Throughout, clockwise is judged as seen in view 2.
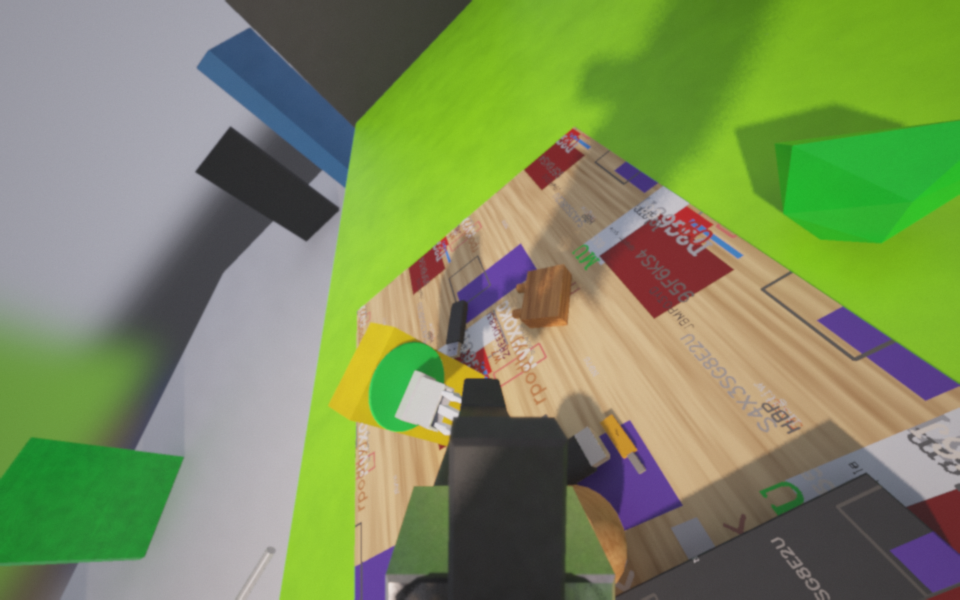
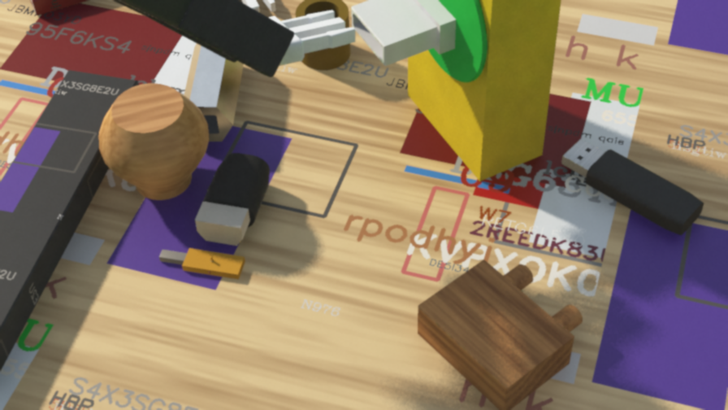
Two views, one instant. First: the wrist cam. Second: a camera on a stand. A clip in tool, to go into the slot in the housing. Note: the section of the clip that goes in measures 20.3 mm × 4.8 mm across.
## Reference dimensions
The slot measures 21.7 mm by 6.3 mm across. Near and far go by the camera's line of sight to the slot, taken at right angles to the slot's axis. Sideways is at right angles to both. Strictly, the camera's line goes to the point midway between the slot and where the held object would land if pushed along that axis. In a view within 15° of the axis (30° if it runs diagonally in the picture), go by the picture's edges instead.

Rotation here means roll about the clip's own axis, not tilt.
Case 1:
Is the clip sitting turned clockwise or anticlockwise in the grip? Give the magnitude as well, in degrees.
clockwise, 14.8°
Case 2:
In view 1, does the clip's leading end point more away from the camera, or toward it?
away
